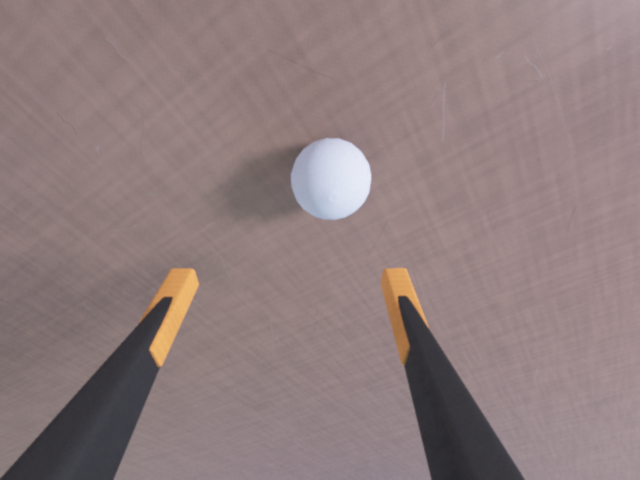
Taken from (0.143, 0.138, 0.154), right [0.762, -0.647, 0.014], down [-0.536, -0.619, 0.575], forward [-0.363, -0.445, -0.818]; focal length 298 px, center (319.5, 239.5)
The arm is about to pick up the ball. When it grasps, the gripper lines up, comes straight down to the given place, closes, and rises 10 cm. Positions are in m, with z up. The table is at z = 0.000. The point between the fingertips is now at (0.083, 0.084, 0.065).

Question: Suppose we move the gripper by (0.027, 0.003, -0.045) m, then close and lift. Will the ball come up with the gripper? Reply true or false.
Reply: true
